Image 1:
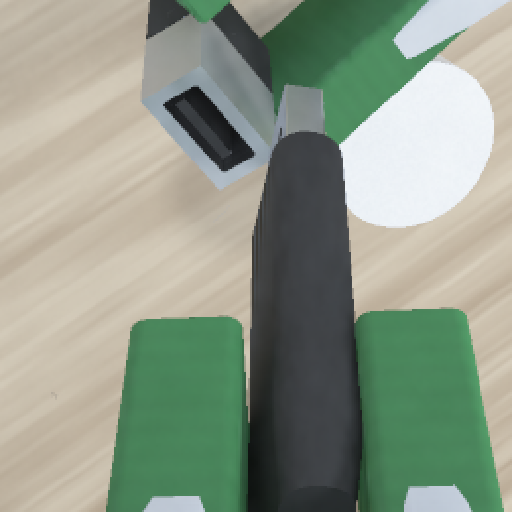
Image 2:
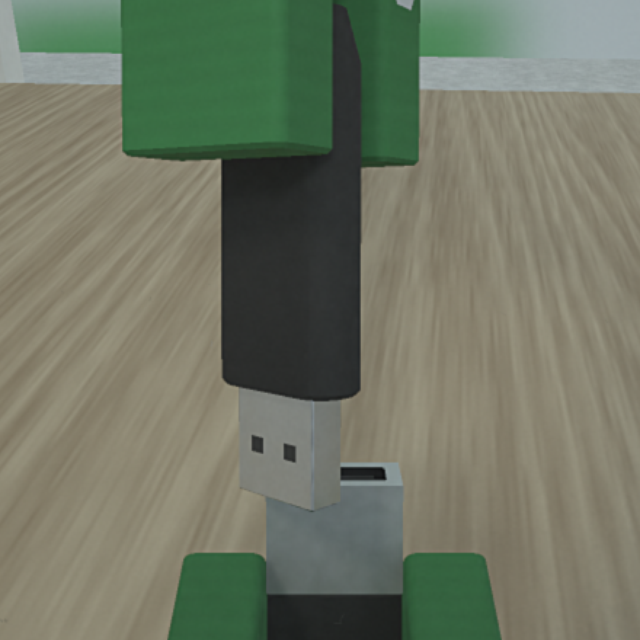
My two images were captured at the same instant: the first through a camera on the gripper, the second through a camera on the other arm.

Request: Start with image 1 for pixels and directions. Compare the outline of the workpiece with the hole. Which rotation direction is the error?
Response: Clockwise
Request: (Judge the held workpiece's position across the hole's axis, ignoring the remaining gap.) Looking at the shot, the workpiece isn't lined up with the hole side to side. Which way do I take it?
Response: Left
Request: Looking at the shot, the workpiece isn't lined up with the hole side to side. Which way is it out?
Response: Right
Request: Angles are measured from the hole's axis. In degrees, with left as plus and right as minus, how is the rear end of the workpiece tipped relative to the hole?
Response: +3°
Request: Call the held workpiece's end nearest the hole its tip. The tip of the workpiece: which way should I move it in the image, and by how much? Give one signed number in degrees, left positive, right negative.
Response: 3°
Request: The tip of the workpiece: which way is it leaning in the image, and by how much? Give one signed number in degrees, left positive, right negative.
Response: -3°
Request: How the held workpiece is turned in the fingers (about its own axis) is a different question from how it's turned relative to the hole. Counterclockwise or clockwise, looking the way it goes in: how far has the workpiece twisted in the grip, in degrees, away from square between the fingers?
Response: clockwise, 12 degrees
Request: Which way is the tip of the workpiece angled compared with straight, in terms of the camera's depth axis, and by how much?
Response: Toward the camera, 2°
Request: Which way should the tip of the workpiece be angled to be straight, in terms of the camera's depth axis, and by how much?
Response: Away from the camera, 2°
